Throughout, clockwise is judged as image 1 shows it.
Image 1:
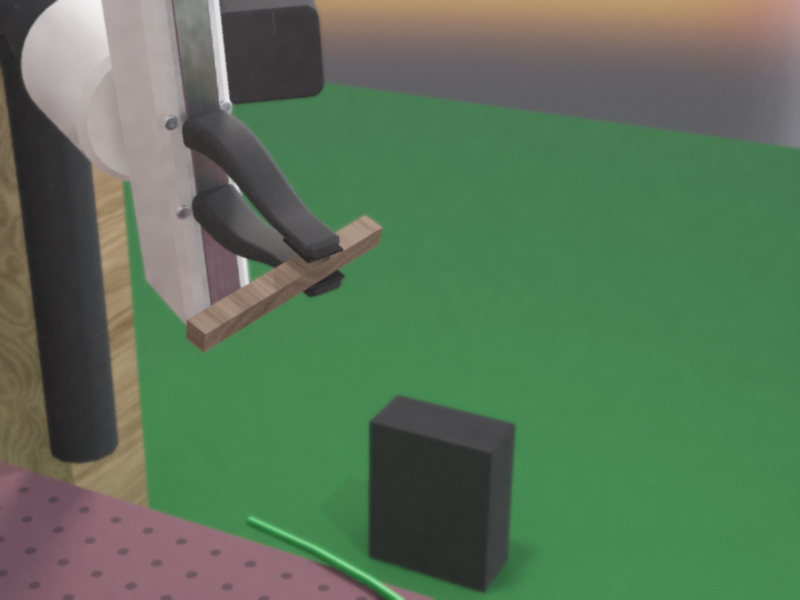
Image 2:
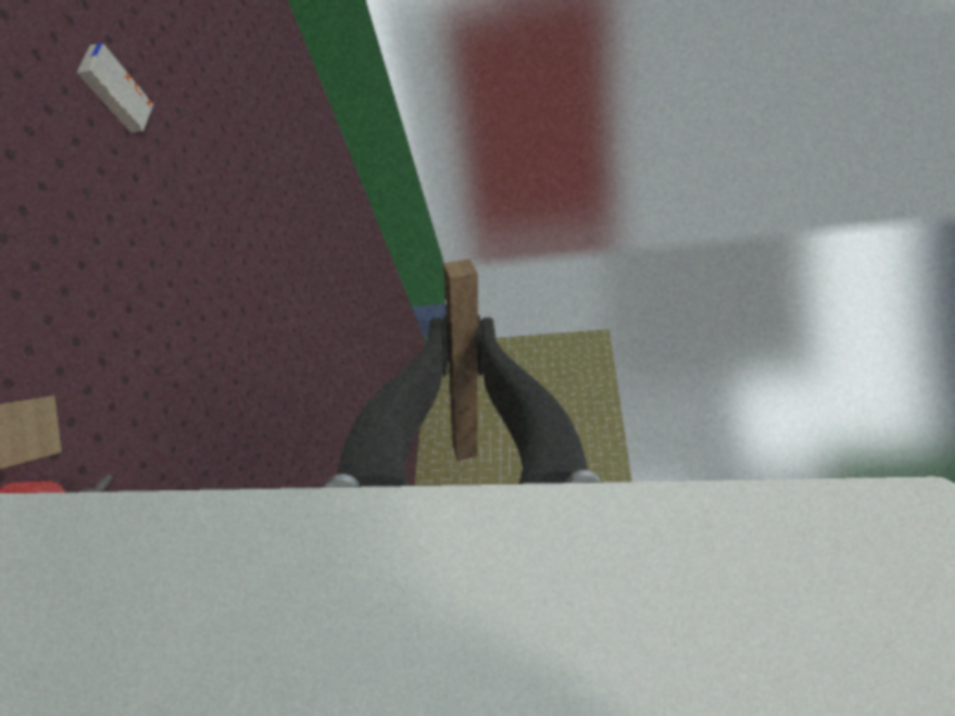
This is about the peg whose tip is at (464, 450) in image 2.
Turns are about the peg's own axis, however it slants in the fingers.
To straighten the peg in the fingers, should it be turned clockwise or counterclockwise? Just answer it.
Counterclockwise
